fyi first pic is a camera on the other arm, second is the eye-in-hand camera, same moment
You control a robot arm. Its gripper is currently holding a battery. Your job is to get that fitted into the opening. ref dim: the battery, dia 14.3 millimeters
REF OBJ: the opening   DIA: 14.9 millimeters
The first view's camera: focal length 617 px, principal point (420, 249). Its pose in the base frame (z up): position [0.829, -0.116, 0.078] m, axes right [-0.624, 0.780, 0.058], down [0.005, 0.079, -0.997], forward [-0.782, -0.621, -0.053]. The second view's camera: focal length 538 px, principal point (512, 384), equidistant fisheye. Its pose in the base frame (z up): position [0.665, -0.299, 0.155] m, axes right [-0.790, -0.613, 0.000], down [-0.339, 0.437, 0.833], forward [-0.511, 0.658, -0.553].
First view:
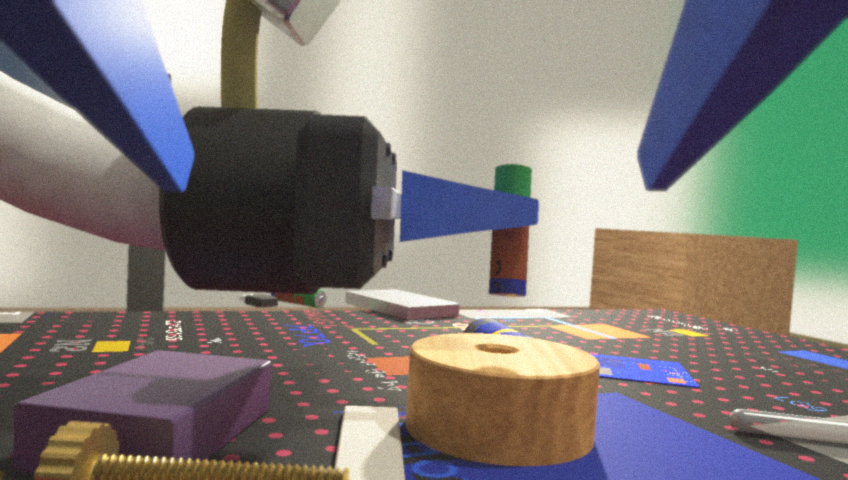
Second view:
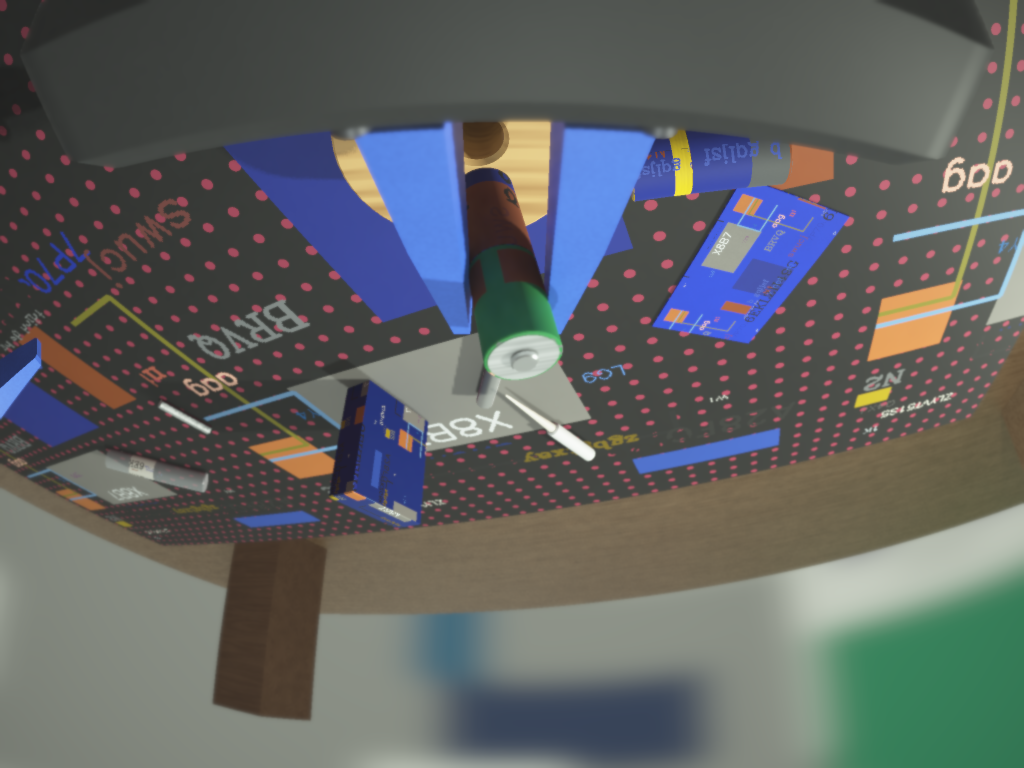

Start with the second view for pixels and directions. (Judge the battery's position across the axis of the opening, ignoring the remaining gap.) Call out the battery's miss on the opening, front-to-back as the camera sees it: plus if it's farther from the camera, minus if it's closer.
+2.6 mm
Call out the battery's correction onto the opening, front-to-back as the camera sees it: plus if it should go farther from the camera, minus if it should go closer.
-2.6 mm
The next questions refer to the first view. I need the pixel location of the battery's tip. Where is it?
(507, 295)
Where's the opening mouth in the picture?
(496, 348)
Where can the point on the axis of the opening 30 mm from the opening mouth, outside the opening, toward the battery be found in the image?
(502, 269)
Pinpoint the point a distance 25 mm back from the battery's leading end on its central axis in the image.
(510, 231)
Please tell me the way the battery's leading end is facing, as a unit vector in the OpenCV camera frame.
[-0.07, 0.99, -0.13]
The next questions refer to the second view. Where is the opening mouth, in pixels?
(475, 138)
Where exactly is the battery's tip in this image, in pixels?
(483, 191)
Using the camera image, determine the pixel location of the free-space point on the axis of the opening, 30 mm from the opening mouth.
(468, 206)
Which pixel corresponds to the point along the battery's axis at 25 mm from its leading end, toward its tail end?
(500, 261)
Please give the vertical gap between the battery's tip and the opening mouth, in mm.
20.1
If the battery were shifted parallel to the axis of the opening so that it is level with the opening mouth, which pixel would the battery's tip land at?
(486, 148)
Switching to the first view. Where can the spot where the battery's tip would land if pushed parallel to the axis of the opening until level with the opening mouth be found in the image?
(503, 347)
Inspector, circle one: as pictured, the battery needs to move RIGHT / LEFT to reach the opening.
Left
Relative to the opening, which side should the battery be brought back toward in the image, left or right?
Left
